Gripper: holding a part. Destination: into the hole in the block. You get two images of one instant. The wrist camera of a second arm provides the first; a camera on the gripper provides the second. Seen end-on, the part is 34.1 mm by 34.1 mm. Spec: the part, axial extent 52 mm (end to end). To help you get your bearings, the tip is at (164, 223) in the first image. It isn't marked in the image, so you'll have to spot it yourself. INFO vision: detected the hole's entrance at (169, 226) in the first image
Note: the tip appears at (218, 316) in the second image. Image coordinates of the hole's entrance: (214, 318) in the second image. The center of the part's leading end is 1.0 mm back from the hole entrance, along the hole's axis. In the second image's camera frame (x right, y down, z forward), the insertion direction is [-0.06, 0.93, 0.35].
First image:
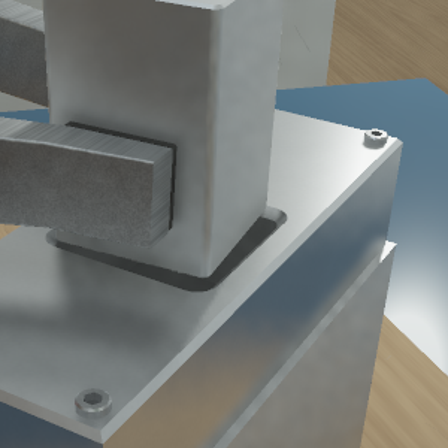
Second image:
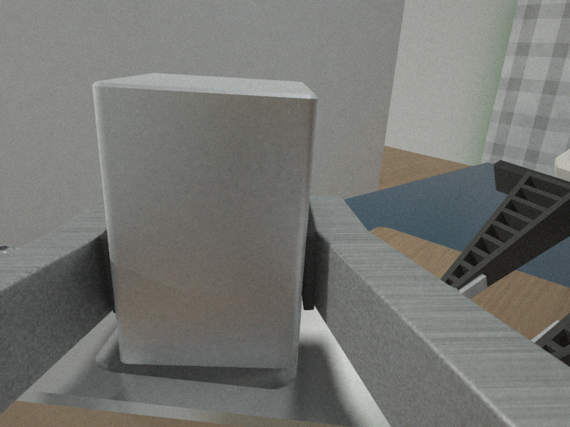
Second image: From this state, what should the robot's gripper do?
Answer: Roll the part 6° clockwise, as seen from its back end. Move the part 1 mm left and 1 mm away from the camera. Then guide it straight in.
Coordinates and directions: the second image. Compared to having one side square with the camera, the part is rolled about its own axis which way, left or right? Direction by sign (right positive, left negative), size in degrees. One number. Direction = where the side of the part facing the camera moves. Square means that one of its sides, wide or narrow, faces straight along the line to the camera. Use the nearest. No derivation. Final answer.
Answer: -7
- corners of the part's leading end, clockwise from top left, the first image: (56, 241), (129, 177), (265, 207), (205, 279)
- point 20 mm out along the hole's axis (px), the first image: (171, 137)
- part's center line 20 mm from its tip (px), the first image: (166, 134)
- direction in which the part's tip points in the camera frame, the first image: [-0.03, 0.81, 0.59]
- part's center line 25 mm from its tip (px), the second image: (219, 215)
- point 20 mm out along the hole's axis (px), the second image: (214, 240)
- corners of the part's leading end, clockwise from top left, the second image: (164, 277), (288, 282), (293, 369), (121, 363)
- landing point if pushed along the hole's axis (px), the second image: (218, 320)
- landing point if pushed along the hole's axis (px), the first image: (164, 228)
